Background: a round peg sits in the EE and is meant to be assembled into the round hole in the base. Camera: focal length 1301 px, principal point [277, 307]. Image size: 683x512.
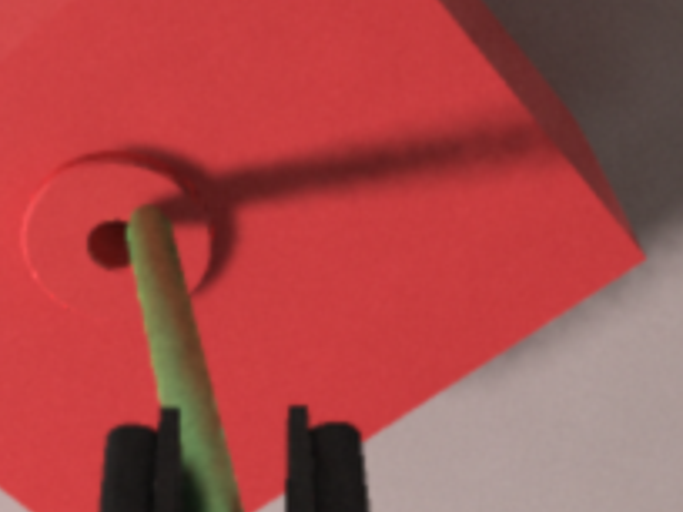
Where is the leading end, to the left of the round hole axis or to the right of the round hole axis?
right
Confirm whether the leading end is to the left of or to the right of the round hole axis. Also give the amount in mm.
2 mm right
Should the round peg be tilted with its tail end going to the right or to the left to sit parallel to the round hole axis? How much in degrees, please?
10 degrees left
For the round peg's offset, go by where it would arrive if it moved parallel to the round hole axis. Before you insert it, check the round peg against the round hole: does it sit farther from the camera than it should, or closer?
Closer
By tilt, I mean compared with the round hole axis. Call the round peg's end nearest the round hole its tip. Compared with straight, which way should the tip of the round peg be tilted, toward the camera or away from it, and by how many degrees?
Away from the camera, 2°
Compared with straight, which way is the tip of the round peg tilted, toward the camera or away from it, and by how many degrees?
Toward the camera, 2°
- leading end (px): [146, 217]
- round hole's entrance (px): [117, 245]
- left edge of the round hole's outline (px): [89, 242]
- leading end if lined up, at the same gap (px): [117, 248]
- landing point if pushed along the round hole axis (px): [146, 215]
